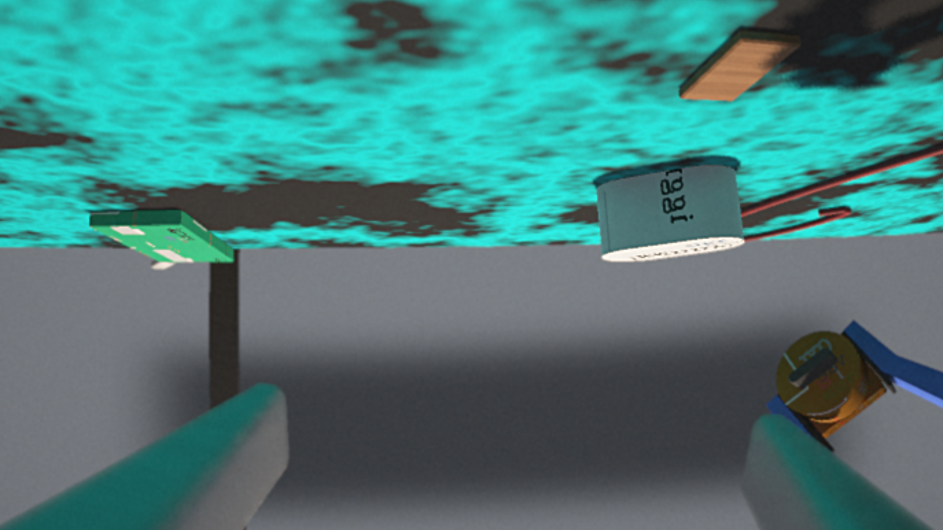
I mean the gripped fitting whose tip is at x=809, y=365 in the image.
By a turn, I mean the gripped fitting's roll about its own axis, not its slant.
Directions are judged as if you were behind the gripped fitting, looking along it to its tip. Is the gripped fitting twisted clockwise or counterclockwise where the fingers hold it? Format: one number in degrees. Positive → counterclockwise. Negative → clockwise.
6.5

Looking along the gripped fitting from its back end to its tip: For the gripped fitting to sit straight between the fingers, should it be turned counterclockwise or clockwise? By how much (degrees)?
clockwise, 6.5 degrees
